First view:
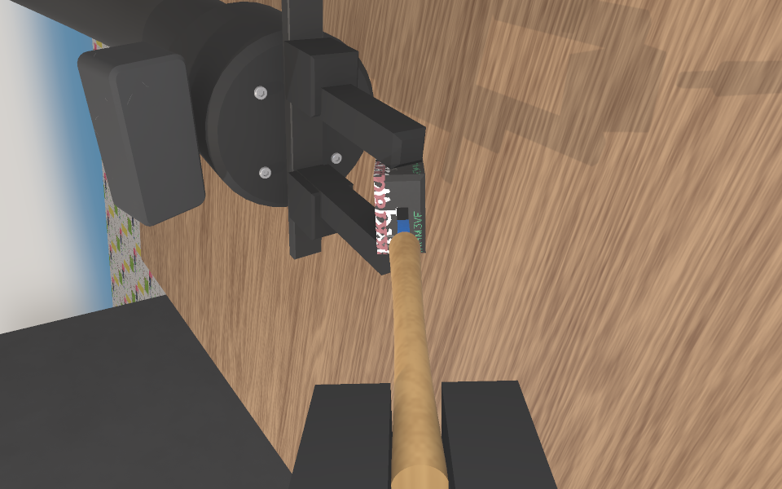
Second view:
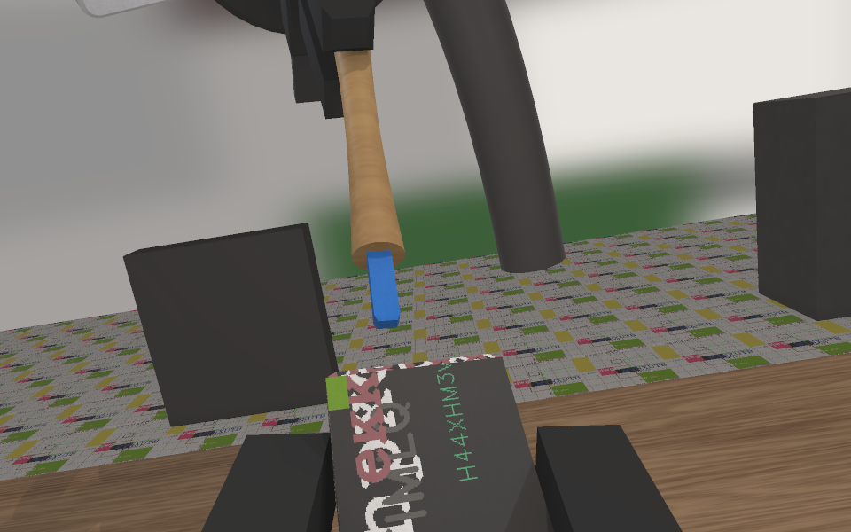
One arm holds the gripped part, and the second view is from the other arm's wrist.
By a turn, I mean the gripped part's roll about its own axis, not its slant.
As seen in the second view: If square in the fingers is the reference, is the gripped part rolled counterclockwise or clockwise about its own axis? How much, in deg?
0°
